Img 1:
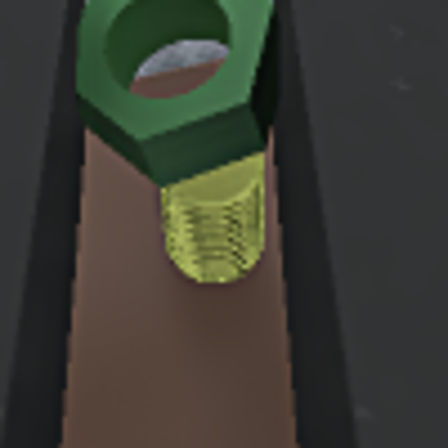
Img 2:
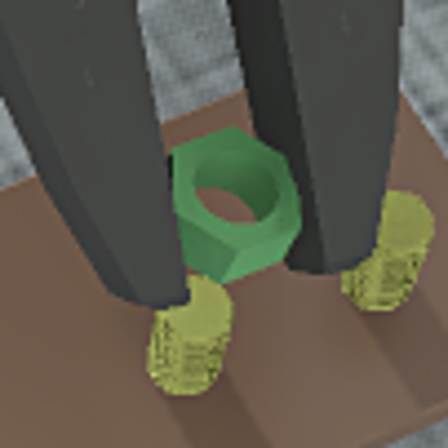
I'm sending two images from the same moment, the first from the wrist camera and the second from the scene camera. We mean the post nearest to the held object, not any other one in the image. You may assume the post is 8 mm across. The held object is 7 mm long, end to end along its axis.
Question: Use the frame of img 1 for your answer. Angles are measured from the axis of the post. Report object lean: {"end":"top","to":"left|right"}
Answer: {"end":"top","to":"left"}
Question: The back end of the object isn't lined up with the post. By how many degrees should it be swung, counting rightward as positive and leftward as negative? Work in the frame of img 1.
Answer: +10°
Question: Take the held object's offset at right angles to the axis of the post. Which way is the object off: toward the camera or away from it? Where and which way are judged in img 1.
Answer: Toward the camera, 2.1 mm.
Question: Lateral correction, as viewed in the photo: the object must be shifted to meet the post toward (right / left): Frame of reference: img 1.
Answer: Right
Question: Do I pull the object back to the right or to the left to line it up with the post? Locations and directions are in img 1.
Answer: right
